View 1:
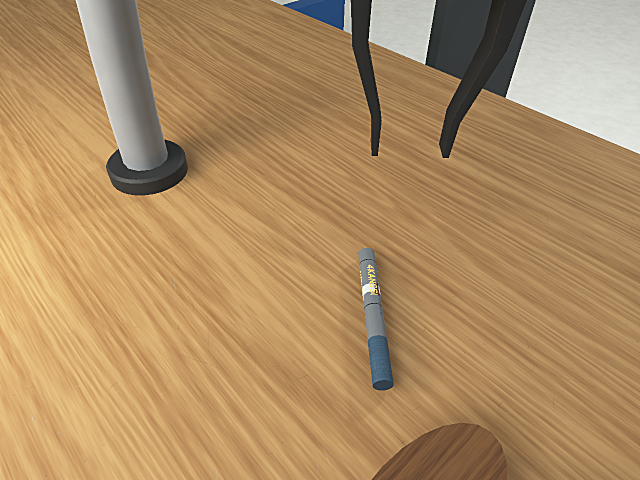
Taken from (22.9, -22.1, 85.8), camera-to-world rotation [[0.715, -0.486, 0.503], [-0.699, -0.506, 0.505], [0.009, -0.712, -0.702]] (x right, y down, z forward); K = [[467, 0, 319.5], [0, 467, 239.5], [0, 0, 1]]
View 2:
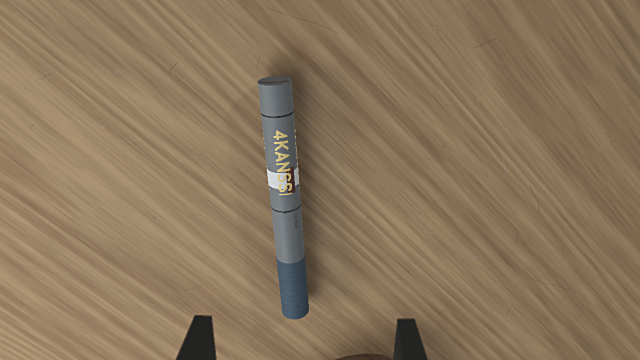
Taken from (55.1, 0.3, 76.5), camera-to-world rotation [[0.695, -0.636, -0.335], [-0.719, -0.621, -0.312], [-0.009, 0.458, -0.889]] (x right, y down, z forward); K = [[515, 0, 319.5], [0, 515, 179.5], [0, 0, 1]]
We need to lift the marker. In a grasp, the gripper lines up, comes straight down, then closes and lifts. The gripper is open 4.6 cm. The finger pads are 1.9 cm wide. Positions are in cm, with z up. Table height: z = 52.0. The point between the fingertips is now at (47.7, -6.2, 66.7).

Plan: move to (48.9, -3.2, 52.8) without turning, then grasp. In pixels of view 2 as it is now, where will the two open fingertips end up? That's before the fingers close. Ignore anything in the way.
(237, 78) and (335, 80)

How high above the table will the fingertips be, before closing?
0.8 cm

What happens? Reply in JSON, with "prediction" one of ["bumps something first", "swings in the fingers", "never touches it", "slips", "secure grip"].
{"prediction": "secure grip"}
